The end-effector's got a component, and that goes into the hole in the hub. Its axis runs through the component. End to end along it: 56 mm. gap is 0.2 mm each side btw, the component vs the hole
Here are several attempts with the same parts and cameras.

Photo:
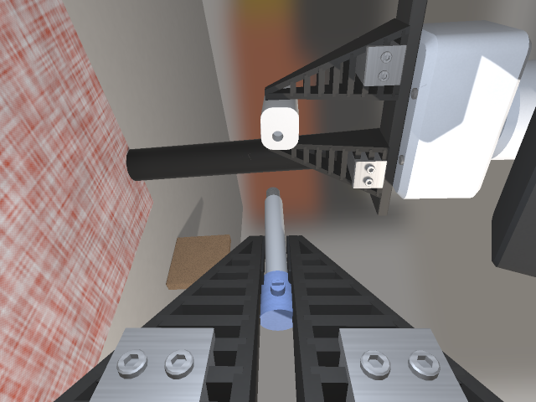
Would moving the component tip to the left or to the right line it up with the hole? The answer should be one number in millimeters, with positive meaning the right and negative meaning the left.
+0.6
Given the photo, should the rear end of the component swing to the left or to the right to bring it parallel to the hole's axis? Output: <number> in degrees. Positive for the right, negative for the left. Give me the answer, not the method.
-4
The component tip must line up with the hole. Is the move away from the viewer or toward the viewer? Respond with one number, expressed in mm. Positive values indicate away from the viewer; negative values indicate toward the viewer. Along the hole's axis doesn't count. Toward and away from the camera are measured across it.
-3.0
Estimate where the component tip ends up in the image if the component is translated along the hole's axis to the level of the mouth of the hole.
(276, 141)

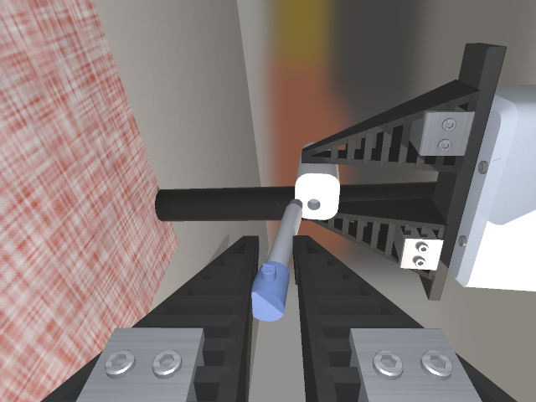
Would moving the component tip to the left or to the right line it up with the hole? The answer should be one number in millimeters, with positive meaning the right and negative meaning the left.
+7.4
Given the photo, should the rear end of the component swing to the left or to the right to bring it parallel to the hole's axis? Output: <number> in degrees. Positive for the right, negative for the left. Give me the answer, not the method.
+5
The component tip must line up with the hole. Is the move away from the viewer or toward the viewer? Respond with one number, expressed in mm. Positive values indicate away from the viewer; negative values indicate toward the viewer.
+6.1
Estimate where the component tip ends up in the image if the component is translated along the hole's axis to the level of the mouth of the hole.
(298, 191)

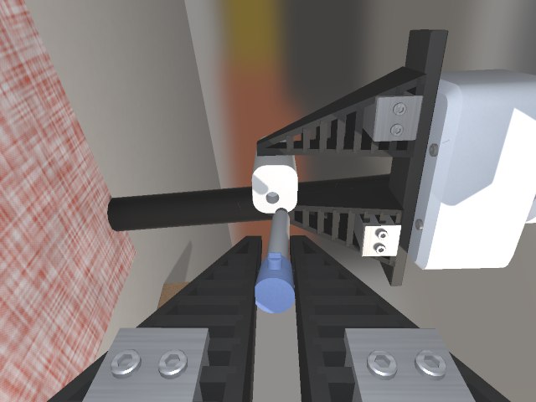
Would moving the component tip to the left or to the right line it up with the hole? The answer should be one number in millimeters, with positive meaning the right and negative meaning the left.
-3.8
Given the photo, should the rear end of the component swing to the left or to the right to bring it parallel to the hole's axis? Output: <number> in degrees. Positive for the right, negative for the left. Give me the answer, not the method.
+3
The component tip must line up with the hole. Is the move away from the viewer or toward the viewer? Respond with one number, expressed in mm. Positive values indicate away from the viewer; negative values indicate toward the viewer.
-3.2
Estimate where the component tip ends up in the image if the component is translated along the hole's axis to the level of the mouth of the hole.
(281, 204)

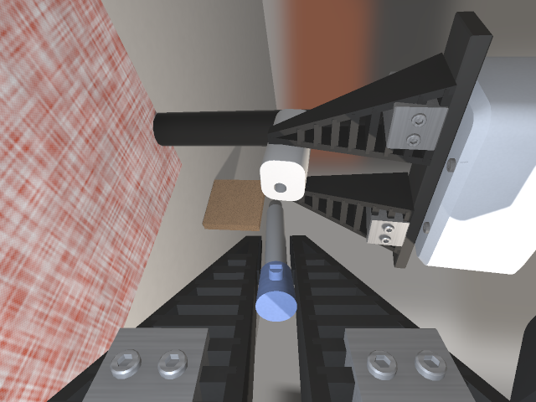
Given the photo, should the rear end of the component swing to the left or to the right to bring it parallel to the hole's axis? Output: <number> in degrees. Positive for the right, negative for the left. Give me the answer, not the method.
-6
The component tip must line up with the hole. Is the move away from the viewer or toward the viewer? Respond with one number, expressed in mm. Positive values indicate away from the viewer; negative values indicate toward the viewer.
+1.7
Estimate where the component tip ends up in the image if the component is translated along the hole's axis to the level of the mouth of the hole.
(280, 185)

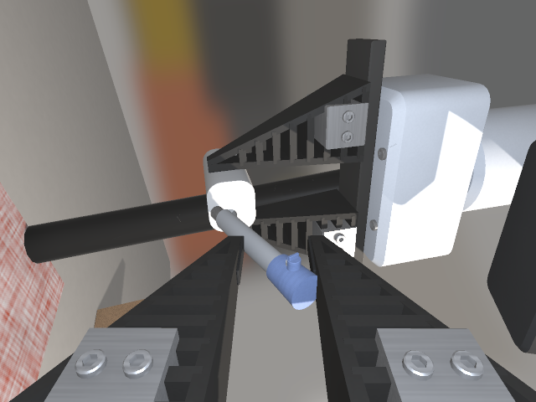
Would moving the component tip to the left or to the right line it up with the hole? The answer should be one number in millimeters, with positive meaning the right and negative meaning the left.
+5.2
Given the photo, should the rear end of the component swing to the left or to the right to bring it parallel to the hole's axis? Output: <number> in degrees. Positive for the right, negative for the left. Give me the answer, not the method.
-22
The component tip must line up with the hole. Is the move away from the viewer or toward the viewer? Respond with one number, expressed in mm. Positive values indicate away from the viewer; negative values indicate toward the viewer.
+3.8
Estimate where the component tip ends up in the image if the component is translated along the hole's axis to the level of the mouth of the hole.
(216, 209)

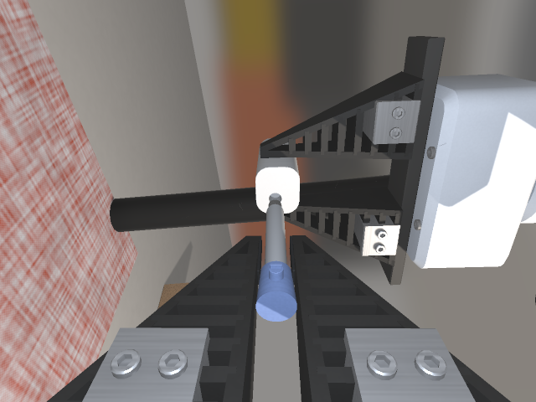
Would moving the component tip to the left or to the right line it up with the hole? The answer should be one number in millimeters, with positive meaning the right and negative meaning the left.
+0.1
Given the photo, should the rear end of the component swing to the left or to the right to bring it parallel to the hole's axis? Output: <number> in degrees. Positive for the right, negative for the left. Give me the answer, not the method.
0
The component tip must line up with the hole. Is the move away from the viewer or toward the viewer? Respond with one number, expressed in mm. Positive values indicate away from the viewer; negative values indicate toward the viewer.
+3.0
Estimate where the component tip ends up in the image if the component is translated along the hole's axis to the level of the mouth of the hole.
(274, 192)
